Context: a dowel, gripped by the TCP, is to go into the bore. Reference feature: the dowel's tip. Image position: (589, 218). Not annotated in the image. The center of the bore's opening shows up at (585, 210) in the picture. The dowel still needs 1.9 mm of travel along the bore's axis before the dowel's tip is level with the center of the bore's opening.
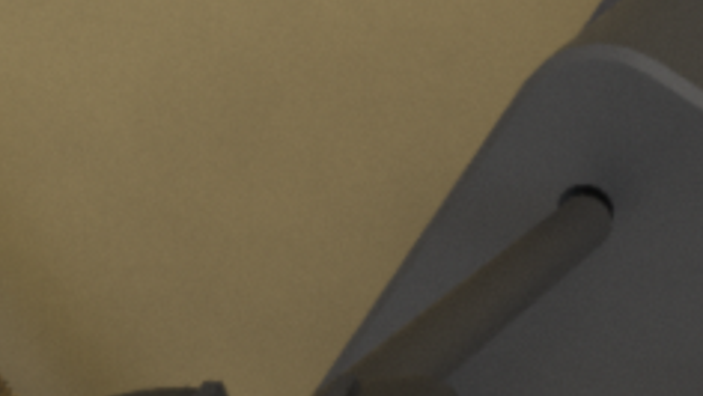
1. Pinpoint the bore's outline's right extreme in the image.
(614, 210)
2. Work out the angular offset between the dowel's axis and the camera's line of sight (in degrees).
36 degrees
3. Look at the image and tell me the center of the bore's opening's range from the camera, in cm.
12.9 cm
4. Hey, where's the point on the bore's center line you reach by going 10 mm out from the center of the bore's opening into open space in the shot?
(542, 261)
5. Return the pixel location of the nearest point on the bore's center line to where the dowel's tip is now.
(578, 219)
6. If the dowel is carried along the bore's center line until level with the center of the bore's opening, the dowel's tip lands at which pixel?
(597, 209)
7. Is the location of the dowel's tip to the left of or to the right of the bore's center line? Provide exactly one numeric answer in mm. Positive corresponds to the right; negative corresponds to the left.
1.0
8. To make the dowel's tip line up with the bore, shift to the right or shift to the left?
Left
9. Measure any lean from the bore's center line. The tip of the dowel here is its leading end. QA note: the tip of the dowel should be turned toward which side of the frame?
Left
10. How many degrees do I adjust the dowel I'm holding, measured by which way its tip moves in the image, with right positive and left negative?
-9°
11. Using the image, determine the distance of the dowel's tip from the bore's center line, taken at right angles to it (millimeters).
1.0 mm
